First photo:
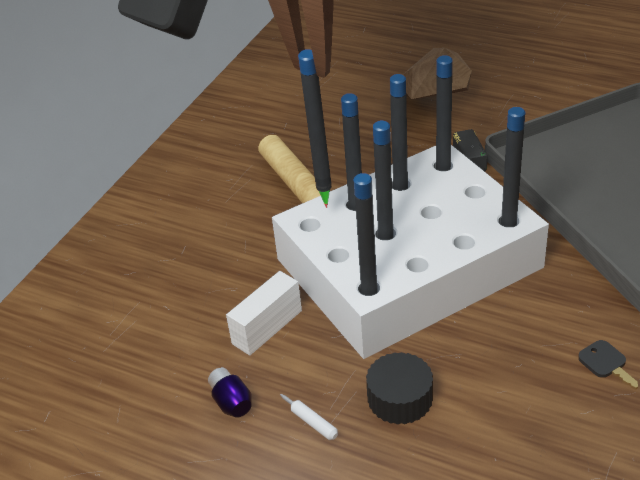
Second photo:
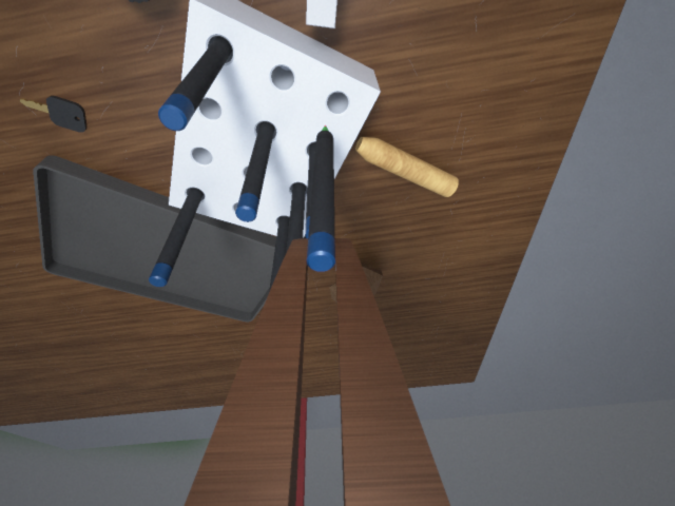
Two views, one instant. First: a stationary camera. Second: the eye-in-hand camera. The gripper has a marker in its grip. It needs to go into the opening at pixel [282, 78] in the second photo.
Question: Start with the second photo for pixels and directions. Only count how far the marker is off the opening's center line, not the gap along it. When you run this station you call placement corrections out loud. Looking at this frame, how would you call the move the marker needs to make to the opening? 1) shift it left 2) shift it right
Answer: 1
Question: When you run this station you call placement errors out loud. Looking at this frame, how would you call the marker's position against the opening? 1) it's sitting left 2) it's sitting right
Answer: 2
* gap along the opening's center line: 12 mm
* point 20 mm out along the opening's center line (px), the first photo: (336, 232)
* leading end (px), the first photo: (326, 207)
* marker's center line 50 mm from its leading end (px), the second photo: (324, 160)
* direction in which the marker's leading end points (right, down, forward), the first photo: [0.10, 0.69, 0.71]
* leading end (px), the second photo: (325, 125)
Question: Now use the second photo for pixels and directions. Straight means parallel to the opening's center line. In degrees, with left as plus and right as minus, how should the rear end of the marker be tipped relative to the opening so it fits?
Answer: -2°
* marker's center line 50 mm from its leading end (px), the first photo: (319, 154)
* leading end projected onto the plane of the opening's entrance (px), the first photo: (327, 220)
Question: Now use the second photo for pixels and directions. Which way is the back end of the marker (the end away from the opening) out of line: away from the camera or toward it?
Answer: Toward it
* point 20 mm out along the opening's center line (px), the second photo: (279, 90)
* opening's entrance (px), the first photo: (338, 254)
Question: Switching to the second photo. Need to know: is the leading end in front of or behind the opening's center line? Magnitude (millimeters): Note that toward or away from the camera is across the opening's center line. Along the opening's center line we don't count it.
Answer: behind, 21 mm
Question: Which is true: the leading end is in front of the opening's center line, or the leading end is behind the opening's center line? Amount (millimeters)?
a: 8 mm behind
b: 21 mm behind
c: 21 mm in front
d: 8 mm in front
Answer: b
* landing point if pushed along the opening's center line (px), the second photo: (325, 117)
